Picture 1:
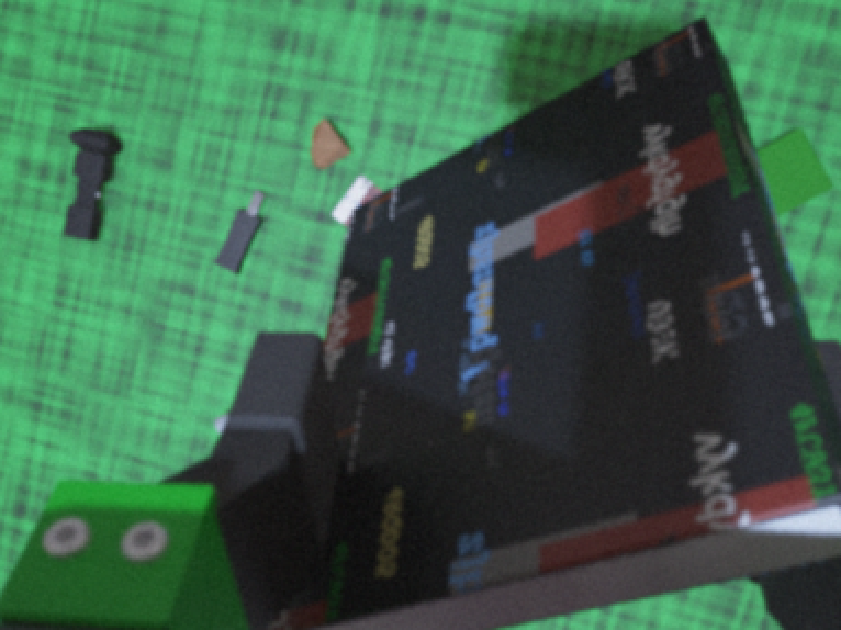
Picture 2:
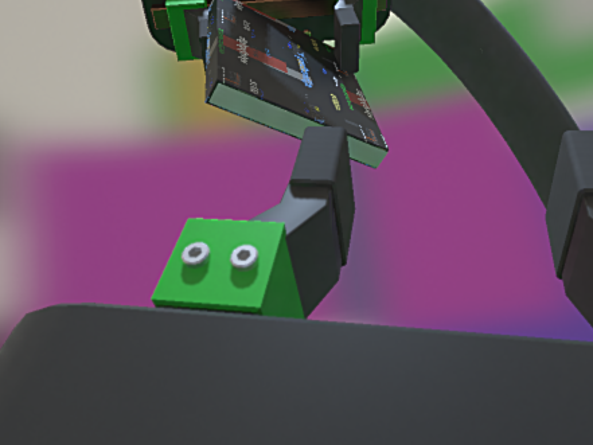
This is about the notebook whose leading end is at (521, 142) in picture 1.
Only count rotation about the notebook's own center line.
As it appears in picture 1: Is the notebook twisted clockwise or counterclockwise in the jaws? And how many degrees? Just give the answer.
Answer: Counterclockwise, 31.6 deg
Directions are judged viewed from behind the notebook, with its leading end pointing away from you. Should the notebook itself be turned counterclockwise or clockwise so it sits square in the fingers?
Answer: Clockwise
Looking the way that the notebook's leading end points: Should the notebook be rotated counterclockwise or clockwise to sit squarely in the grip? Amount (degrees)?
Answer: Clockwise, 31.6 deg
